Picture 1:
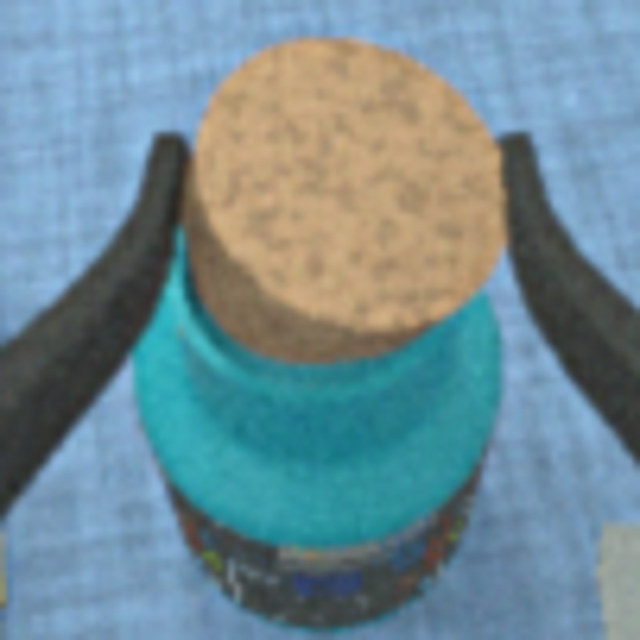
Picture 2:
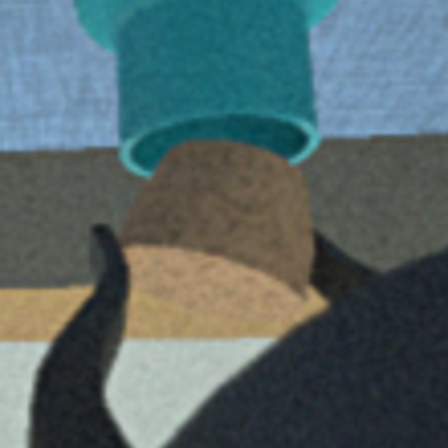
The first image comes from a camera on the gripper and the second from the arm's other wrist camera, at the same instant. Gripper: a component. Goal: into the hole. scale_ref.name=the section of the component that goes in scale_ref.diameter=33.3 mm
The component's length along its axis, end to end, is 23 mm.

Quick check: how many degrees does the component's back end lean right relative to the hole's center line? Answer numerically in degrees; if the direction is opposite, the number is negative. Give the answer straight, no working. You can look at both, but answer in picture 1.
18
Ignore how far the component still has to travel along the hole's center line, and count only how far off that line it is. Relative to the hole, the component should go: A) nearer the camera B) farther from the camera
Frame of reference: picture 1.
B
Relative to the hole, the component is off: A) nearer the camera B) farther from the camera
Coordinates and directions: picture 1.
A
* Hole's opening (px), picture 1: (315, 259)
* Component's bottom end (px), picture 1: (296, 262)
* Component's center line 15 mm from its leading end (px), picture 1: (335, 207)
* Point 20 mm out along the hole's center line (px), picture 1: (312, 184)
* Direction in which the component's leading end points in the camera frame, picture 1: [-0.31, 0.51, 0.81]
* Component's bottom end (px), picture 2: (234, 173)
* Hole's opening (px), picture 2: (217, 149)
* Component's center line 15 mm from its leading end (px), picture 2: (214, 245)
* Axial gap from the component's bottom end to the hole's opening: 6 mm
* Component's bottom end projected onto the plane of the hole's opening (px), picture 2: (232, 144)
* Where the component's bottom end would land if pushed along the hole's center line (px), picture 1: (298, 282)
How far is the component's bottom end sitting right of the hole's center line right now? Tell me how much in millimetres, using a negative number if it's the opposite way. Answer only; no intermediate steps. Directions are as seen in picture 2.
3
